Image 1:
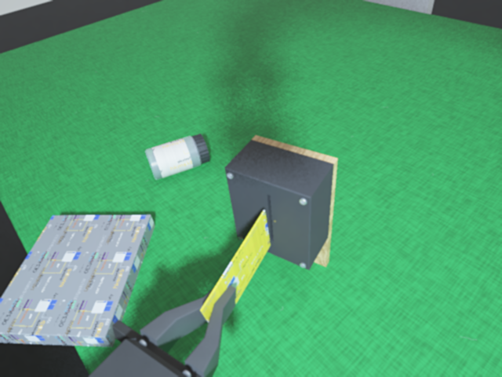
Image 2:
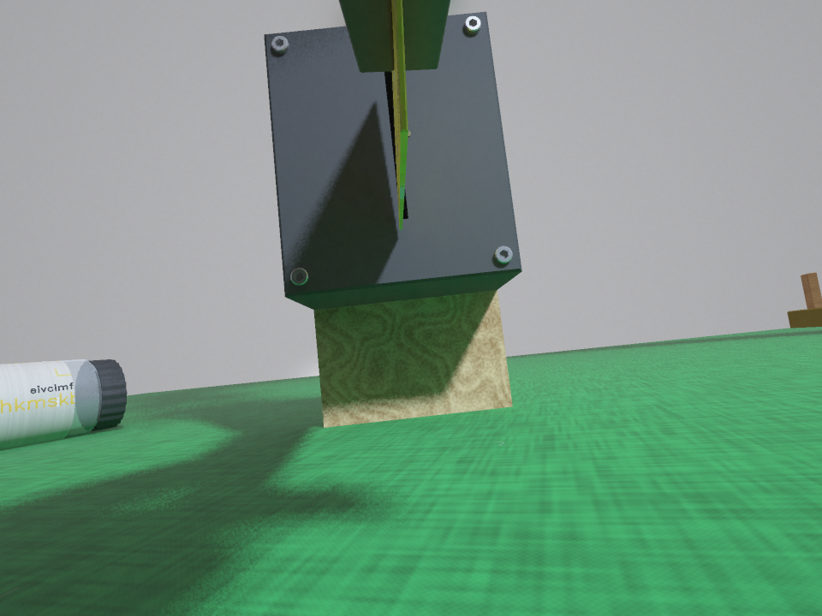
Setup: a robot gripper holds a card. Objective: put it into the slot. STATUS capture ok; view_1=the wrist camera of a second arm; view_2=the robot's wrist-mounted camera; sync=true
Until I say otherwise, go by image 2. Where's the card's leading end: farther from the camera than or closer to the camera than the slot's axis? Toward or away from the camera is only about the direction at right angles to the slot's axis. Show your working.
Image 2: tip at x=396, y=141, slot at x=395, y=135
Image 1: tip at x=267, y=228, slot at x=270, y=219
Let g be the gap along the axis, d the offset away from image 2's camera, and s the offset to the right in image 2
s ≈ 0.3 mm
In image 2 it looks -1.9 mm out along the axis: 0.46 g + 0.89 d = -1.9
In image 1 it looks 7.5 mm out along the axis: 0.83 g - 0.51 d - 0.23 s = 7.5
Solving: g = 5.9 mm, d = -5.2 mm
Final answer: closer

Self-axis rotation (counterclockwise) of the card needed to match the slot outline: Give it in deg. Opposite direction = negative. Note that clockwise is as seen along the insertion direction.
4

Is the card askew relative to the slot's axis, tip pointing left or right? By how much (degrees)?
left, 1°

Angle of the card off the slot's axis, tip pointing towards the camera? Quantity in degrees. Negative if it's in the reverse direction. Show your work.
If it were straight, the card would be seen about 27° from end-on
It's seen about 18° from end-on
Its rear end leans 27 - 18 = 9° closer to the camera, so its tip points farther from the camera
Final answer: -9
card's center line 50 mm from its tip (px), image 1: x=235, y=280
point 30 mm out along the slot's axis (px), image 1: x=251, y=245
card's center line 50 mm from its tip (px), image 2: x=395, y=55
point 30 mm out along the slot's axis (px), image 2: x=390, y=76
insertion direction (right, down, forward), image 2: [0.00, 0.10, 0.99]
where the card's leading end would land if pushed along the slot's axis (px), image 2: x=397, y=150
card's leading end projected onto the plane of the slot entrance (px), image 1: x=271, y=223
